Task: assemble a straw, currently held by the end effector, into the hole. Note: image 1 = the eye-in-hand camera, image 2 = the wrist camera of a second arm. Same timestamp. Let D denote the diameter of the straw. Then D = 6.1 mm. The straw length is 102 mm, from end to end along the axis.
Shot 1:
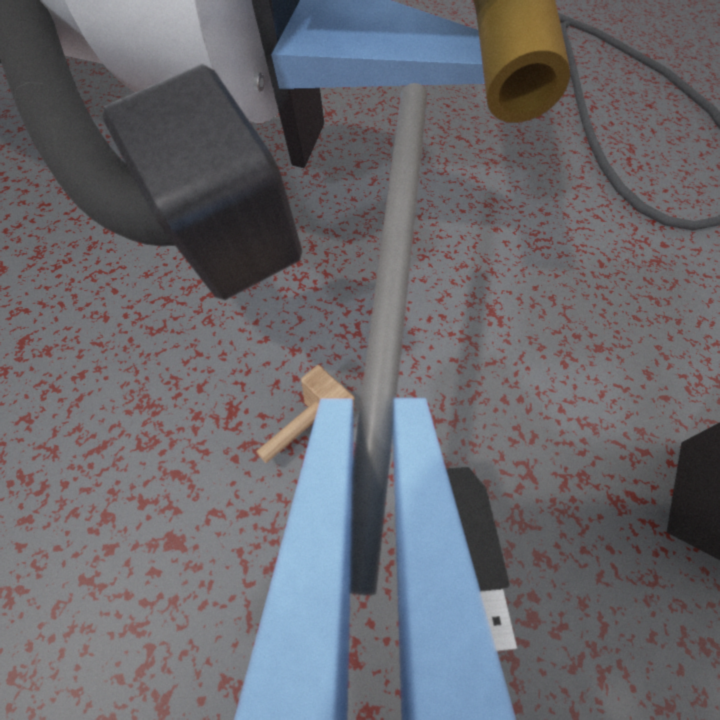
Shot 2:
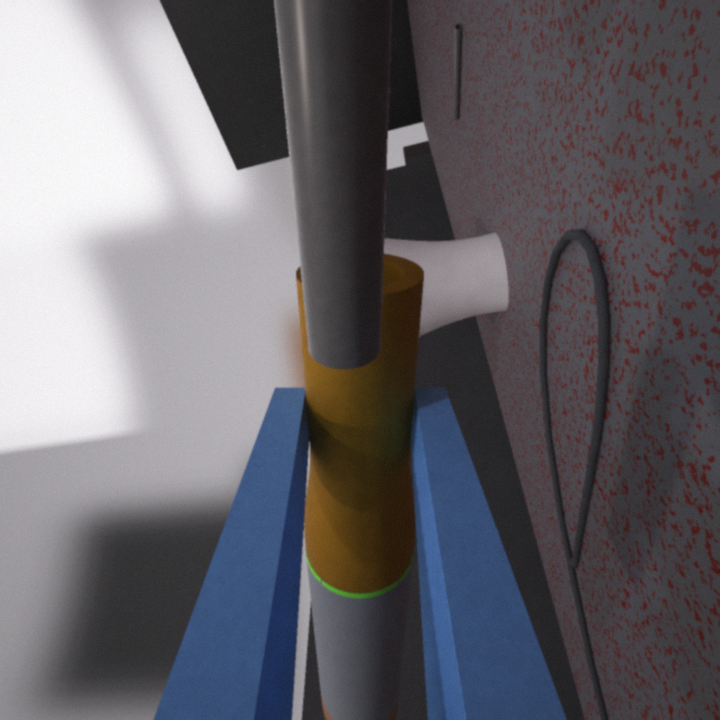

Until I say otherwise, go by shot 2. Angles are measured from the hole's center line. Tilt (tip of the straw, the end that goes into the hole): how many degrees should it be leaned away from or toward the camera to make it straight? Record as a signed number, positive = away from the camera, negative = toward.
-7°
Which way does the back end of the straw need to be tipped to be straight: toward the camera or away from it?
The back end needs to be tipped away from the camera.
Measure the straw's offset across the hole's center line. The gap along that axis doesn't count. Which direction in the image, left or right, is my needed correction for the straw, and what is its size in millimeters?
Right, 1.7 mm
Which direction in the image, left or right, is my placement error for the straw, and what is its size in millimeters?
Left, 1.7 mm
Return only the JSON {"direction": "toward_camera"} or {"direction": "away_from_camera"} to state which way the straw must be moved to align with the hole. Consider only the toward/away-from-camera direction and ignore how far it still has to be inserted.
{"direction": "away_from_camera"}
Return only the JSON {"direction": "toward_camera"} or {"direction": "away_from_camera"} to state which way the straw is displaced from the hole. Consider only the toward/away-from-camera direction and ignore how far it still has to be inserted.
{"direction": "toward_camera"}
